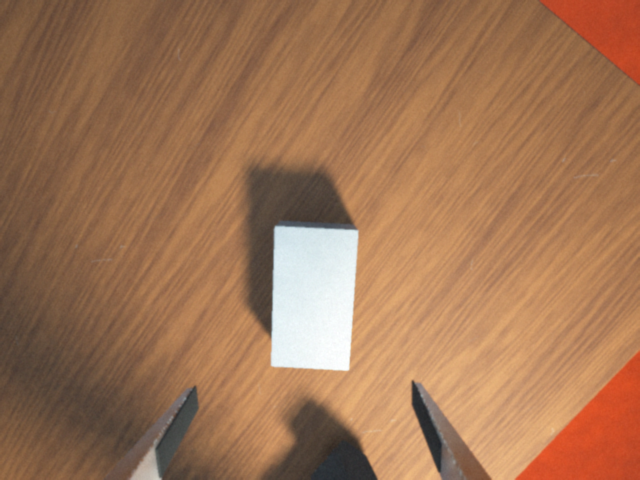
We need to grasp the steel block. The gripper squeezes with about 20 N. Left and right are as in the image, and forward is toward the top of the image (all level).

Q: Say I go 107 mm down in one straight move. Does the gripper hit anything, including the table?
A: No.
